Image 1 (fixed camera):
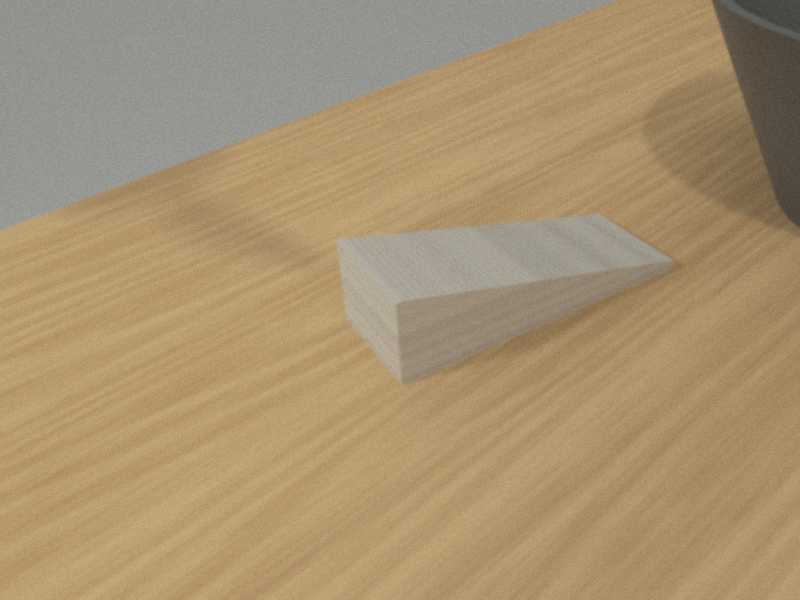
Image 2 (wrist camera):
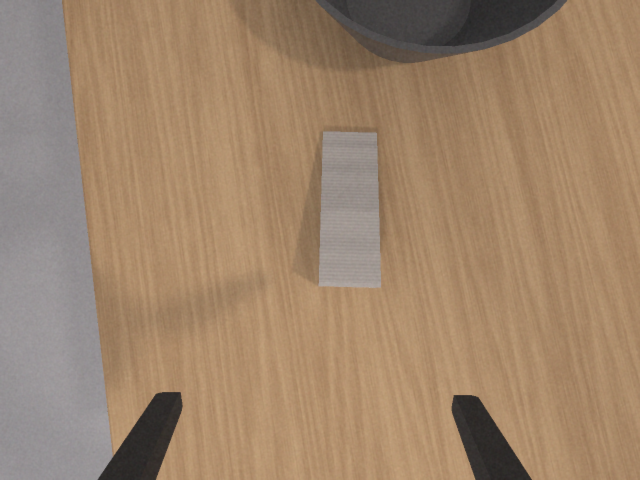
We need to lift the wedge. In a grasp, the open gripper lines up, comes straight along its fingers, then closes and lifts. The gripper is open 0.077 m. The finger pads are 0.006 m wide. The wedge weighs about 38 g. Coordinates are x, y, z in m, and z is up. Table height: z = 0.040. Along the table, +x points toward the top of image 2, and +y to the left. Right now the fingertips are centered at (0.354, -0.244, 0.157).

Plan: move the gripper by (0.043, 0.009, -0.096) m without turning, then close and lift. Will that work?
No.
